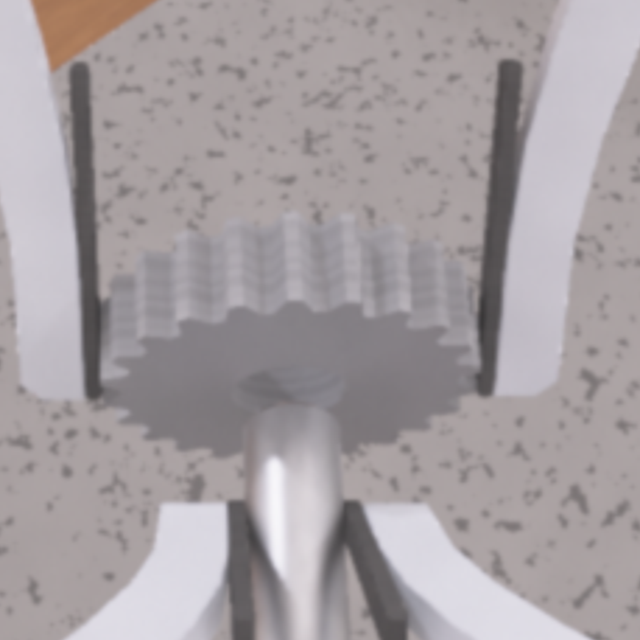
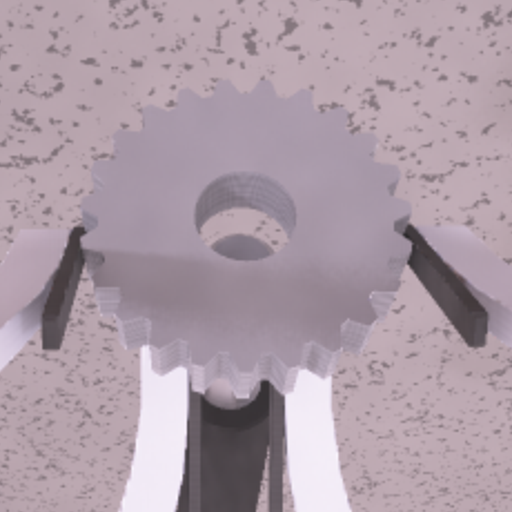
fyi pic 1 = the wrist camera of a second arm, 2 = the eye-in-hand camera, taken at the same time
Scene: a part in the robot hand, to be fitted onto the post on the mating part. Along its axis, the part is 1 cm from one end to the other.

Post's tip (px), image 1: (290, 421)
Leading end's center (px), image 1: (289, 392)
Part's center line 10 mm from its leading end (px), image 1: (285, 317)
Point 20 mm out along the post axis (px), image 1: (286, 285)
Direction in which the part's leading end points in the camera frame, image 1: [0.02, 0.95, -0.32]
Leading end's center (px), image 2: (242, 249)
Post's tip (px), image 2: (241, 259)
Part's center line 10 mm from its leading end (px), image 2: (245, 216)
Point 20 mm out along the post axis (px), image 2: (250, 172)
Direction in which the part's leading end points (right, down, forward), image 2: [0.02, 0.44, 0.90]
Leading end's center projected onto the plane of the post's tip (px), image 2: (240, 263)
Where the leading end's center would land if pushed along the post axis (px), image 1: (290, 418)

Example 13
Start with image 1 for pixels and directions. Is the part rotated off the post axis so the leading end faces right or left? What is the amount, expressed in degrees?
Right, 1°

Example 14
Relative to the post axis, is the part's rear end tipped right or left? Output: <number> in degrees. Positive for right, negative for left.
-1

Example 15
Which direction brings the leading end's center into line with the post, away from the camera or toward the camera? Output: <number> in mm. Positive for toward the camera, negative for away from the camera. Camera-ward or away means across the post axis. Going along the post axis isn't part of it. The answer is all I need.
-0.7

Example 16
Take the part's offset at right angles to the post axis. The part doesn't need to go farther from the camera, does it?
Yes, it does.

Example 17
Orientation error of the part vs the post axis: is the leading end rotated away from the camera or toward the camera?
Away

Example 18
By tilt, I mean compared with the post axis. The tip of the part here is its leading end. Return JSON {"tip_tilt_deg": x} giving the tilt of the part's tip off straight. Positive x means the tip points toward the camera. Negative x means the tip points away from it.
{"tip_tilt_deg": -9}

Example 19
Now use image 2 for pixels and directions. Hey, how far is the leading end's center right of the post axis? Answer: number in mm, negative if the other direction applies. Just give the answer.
-0.1
